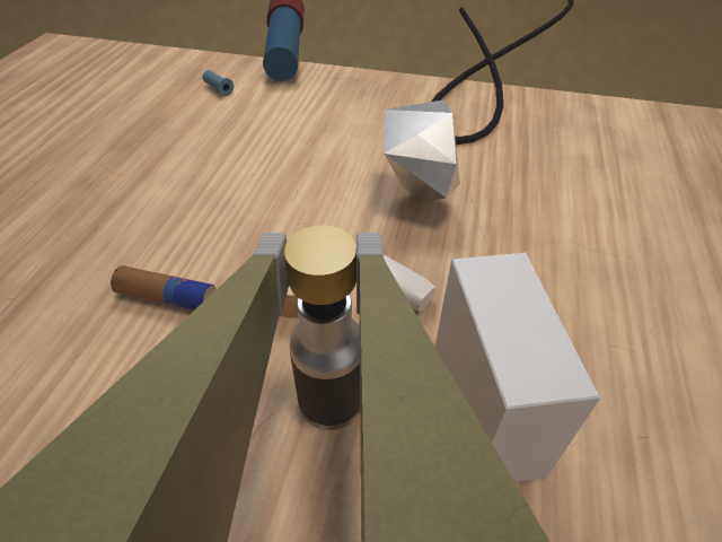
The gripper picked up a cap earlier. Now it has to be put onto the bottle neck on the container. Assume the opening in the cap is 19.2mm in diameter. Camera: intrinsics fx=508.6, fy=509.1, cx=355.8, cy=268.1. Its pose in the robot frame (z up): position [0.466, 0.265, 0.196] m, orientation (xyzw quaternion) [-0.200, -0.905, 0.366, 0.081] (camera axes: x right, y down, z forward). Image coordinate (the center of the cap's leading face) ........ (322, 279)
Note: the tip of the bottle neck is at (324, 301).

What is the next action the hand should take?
It's lined up and straight, so slide it straight on.

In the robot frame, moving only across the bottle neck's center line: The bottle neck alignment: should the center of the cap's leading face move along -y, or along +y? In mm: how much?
0.0 mm

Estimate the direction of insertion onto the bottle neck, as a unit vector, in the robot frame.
[0.00, 0.00, -1.00]

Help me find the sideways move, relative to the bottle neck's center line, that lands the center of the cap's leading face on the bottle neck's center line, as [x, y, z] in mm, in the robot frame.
[0.0, 0.0, 0.0]

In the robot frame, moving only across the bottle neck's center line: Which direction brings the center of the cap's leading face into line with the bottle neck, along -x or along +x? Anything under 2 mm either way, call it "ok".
ok

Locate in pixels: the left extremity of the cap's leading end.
(289, 281)

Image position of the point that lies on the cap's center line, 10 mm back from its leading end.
(321, 257)

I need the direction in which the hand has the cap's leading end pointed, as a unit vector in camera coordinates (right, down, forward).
[0.01, 0.69, 0.72]

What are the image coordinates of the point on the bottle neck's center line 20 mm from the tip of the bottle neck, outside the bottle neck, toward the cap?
(321, 259)

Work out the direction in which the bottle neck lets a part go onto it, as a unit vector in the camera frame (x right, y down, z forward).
[0.00, 0.69, 0.72]

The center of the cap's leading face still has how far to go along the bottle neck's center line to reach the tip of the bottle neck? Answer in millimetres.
11.1 mm

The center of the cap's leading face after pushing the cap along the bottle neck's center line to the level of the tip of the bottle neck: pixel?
(324, 301)
